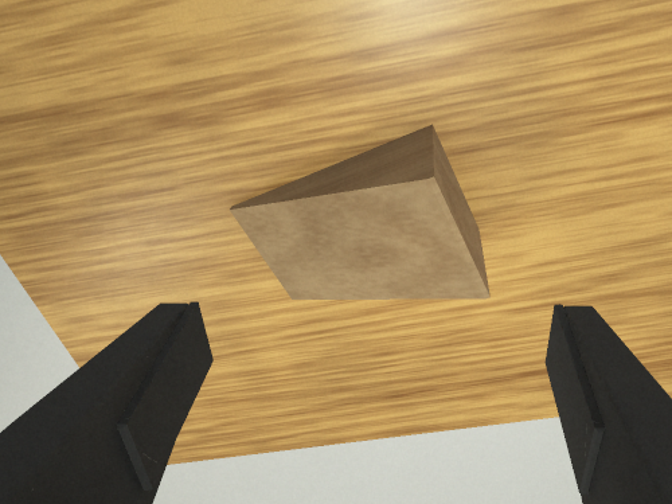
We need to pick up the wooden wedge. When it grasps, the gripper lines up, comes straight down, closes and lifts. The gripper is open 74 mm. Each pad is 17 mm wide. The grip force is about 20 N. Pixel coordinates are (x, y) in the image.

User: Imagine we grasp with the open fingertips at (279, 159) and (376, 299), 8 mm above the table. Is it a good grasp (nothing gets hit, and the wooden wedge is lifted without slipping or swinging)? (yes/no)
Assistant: yes
